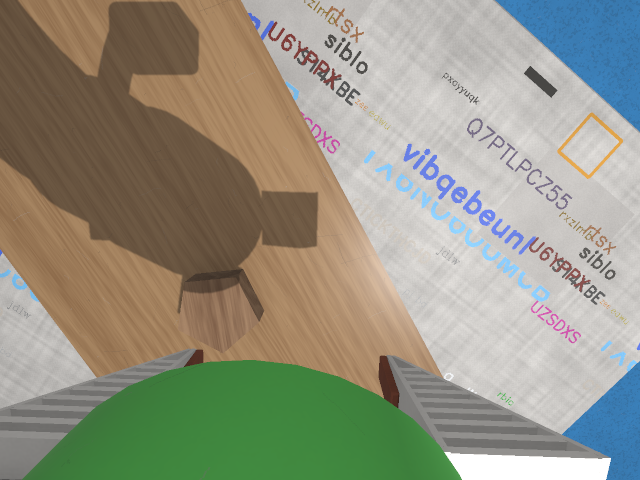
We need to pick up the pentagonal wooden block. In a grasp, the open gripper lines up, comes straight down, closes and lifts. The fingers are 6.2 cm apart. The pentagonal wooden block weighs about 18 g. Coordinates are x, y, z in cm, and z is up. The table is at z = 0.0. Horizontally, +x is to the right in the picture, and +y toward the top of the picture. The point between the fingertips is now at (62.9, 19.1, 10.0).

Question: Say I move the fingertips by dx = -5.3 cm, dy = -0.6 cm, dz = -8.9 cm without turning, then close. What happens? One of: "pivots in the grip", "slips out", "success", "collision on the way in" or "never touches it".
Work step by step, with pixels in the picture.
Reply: Open fingertips: (172, 289) and (270, 292)
Their height above the table: 1.1 cm
Way in: clear.
The fingers overlap it by 0.7 cm from their tips.
Width at the pads: 4.0 cm
Once gripped, the pads press on it about 20° from head-on.
Weight: about 18 g
Center of mass: (220, 307), 1.2 cm horizontally from the middle of where it's gripped
The pads can hold that.
Answer: success

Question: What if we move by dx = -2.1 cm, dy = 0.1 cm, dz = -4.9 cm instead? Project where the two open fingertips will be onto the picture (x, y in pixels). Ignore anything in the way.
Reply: (197, 303) and (320, 307)

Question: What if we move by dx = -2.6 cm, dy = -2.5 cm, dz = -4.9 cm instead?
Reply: (191, 351) and (310, 355)

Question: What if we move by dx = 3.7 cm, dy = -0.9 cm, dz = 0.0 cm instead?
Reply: (308, 384) and (481, 390)

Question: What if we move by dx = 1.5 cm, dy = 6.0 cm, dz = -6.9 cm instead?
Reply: (271, 183) and (389, 187)
